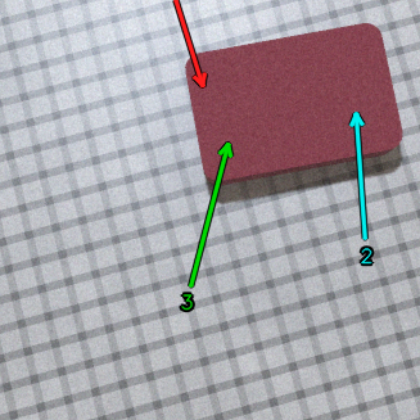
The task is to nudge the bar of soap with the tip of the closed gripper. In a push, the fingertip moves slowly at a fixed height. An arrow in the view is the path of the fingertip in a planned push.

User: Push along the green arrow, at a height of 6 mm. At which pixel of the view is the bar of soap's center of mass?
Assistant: (291, 105)

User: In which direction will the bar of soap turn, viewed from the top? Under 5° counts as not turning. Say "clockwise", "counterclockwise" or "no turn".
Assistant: clockwise
